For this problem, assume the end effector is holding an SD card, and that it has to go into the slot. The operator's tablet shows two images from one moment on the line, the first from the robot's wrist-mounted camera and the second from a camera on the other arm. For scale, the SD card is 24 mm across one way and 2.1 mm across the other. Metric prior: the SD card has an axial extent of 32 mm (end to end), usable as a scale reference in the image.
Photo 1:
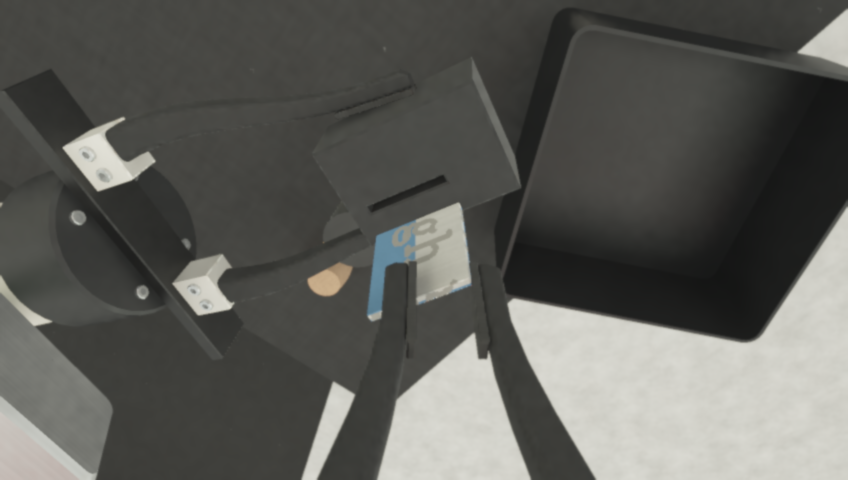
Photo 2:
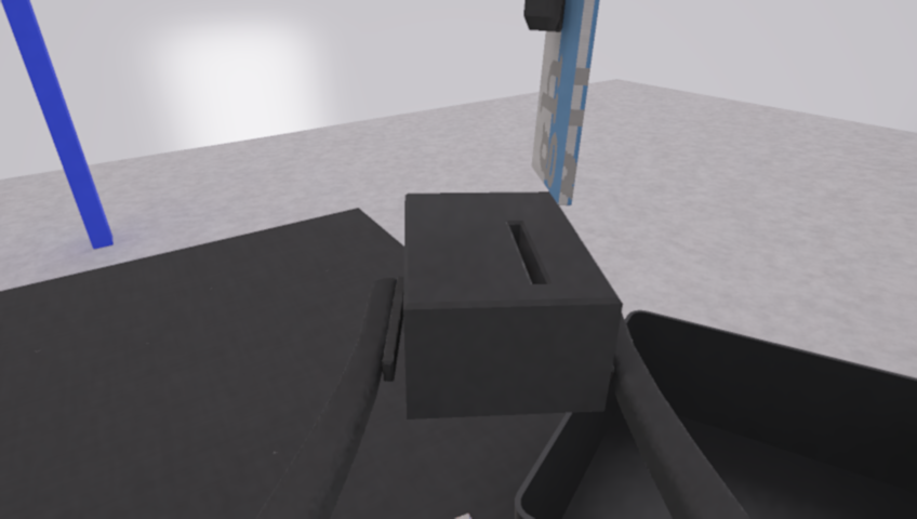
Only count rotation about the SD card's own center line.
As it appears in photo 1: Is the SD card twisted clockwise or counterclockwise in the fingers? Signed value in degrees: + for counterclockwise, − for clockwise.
26.9
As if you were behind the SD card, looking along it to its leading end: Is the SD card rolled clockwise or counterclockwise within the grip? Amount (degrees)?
Counterclockwise, 26.9°
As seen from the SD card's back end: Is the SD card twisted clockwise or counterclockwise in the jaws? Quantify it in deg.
Counterclockwise, 26.9°
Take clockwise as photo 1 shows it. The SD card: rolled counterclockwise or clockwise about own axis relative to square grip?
Counterclockwise
